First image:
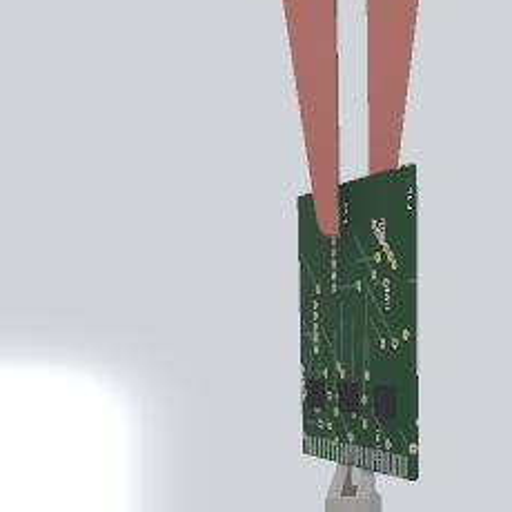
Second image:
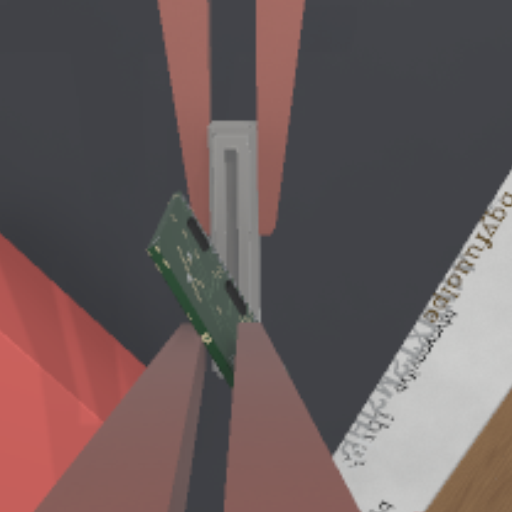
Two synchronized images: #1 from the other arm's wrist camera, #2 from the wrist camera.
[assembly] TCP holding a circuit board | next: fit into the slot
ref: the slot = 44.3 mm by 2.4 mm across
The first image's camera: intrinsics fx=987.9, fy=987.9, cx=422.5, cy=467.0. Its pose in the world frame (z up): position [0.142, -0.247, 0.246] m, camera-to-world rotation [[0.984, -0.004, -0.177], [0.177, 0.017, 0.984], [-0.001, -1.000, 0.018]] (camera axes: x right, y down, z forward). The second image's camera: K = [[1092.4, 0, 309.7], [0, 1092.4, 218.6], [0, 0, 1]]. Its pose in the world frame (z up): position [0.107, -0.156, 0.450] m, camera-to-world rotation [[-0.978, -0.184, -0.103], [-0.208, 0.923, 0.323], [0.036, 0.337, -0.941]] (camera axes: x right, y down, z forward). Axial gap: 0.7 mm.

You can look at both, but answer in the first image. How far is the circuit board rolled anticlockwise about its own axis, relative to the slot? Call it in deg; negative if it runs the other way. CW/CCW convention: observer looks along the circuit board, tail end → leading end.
29
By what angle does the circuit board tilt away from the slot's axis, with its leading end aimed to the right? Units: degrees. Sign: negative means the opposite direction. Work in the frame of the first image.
1
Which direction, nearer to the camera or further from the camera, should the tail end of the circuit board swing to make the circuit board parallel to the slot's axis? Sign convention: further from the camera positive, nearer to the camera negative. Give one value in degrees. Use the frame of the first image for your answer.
-1
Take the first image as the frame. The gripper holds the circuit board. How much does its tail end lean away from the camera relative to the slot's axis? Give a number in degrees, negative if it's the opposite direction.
1
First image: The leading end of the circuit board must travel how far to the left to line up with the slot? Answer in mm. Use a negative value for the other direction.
0.3
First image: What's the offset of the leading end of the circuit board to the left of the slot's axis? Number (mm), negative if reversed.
-0.3
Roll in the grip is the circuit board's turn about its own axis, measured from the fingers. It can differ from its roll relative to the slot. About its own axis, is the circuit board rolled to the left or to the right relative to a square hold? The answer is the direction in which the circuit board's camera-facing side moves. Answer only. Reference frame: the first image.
Right
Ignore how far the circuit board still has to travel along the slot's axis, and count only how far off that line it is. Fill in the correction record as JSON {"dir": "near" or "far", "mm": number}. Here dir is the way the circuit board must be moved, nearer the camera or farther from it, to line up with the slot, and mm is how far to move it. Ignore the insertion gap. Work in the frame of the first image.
{"dir": "near", "mm": 5.0}
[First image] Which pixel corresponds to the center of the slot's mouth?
[353, 473]
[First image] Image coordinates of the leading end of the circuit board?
[355, 465]
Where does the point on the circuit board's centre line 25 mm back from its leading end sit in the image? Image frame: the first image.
[353, 328]
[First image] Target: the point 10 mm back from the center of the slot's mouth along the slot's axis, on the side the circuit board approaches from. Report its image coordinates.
[353, 418]
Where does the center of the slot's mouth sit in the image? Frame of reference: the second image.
[232, 259]
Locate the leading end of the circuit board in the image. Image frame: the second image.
[232, 285]
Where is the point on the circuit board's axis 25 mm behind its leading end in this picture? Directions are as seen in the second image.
[228, 320]
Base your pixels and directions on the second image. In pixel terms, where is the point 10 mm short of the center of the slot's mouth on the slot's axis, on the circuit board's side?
[230, 270]
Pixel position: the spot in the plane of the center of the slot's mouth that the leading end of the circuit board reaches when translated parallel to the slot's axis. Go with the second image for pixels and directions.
[232, 284]
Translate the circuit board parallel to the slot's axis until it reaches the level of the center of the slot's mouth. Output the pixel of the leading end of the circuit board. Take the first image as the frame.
[355, 469]
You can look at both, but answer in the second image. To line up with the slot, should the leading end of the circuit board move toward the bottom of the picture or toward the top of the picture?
Up
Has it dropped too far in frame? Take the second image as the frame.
Yes
